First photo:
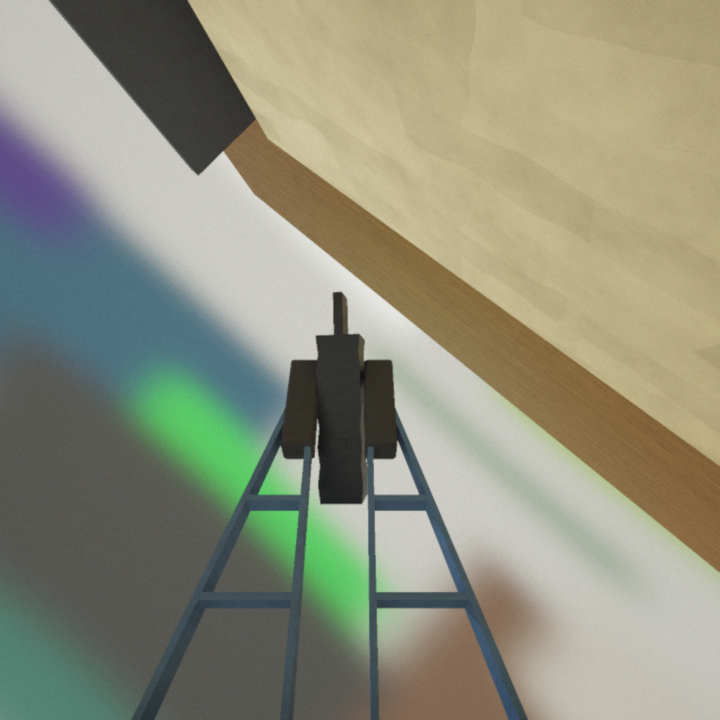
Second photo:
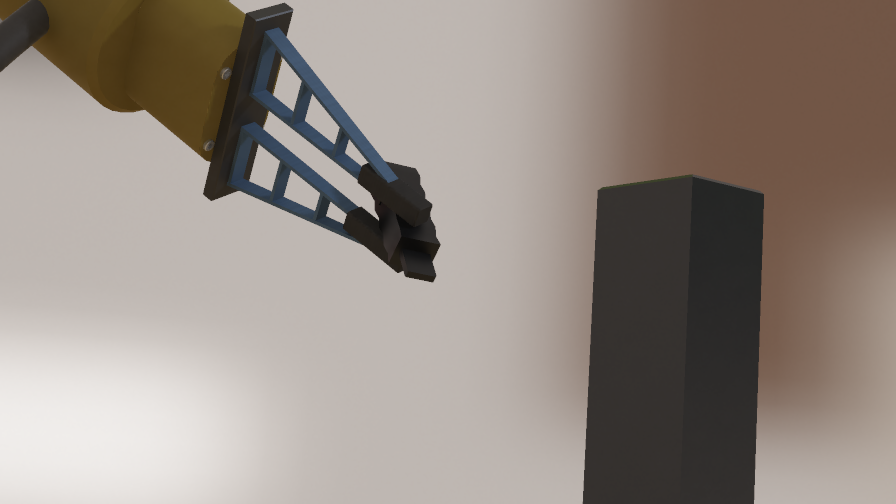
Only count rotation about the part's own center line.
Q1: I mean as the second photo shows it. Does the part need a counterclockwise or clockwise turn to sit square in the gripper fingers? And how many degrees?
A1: counterclockwise, 7 deg
